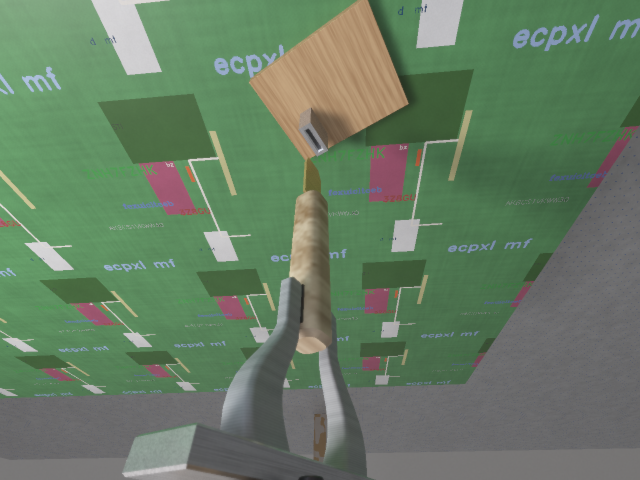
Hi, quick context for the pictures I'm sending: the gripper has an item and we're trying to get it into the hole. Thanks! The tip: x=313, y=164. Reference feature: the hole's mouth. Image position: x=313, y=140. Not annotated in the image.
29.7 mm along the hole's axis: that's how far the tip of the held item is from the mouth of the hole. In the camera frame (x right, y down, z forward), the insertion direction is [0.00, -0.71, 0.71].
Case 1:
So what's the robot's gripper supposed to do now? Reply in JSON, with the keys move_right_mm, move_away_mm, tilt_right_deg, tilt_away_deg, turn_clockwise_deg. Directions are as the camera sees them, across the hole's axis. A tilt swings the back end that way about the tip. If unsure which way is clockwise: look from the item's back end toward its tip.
{"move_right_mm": 0.0, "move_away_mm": 0.0, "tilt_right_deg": 0, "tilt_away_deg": 0, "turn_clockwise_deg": 0}

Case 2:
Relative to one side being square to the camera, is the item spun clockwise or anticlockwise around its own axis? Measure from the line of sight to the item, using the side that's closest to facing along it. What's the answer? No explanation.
Anticlockwise

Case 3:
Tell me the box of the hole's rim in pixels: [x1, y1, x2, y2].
[305, 129, 321, 150]

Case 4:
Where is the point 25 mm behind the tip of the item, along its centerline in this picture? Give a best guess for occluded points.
x=312, y=189

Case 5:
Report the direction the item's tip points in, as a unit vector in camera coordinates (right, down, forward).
[0.00, -0.71, 0.71]

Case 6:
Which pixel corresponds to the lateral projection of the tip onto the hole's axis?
x=313, y=164

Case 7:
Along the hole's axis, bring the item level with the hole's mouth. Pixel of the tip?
x=313, y=140

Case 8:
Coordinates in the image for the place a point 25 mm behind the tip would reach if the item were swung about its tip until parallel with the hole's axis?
x=312, y=189
